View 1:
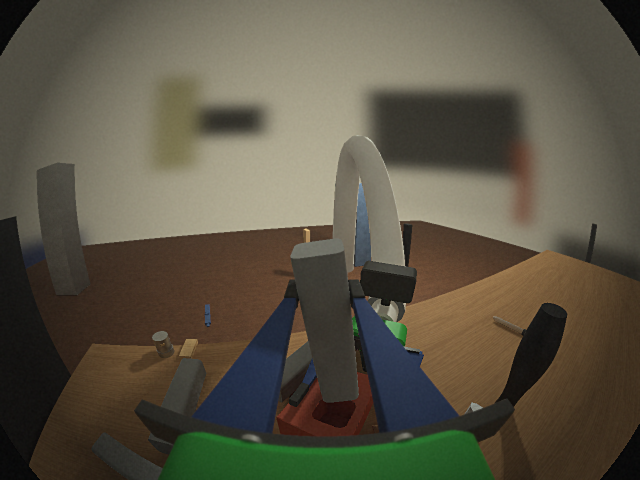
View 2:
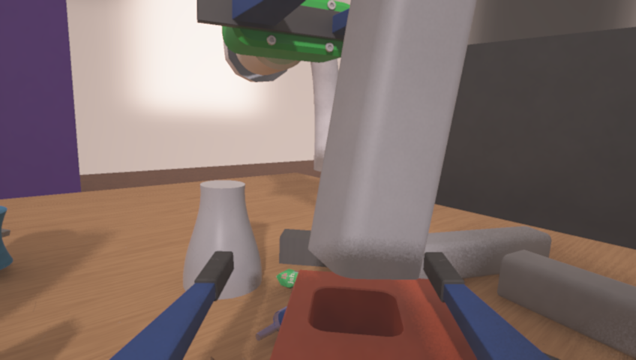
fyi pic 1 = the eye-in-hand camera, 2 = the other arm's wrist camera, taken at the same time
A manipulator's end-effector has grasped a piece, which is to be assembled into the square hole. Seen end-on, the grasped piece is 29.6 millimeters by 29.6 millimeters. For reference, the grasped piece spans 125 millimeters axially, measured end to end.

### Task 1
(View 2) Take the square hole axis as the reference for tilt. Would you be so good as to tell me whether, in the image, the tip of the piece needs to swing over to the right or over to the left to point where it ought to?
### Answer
It needs to swing 7° over to the right.
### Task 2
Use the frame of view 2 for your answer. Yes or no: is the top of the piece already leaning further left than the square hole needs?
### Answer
no
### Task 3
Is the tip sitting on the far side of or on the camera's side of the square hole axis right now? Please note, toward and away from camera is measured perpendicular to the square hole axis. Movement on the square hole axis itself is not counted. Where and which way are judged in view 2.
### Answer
Camera's side
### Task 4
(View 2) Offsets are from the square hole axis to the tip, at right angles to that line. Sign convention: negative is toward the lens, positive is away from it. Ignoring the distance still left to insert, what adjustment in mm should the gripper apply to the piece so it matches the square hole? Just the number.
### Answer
10.0
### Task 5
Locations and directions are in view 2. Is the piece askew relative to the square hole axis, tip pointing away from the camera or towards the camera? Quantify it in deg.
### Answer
5° towards
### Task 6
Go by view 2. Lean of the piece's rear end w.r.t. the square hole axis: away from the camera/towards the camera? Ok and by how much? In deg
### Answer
5° away
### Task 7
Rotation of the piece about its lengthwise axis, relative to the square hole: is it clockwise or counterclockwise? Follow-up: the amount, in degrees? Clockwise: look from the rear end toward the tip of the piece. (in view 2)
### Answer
26° counterclockwise
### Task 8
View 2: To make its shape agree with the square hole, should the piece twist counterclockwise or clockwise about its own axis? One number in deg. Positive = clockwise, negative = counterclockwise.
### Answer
26
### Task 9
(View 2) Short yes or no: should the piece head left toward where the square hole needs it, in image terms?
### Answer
Yes
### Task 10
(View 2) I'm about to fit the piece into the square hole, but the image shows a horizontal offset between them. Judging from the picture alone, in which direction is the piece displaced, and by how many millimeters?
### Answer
Right, 0.8 mm.
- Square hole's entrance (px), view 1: [334, 410]
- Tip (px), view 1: [340, 388]
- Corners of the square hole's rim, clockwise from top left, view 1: [325, 392], [357, 403], [343, 429], [309, 416]
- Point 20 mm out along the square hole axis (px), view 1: [335, 397]
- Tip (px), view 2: [361, 261]
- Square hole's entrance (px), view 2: [355, 308]
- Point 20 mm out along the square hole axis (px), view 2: [359, 255]
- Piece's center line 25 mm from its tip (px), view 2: [375, 185]
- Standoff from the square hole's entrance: 22.0 mm
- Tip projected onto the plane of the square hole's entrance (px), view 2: [356, 323]
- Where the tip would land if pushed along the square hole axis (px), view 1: [338, 402]
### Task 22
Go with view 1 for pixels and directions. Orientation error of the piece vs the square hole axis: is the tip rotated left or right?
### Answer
Right
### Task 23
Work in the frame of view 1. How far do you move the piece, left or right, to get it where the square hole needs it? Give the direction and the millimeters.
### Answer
3.3 mm left
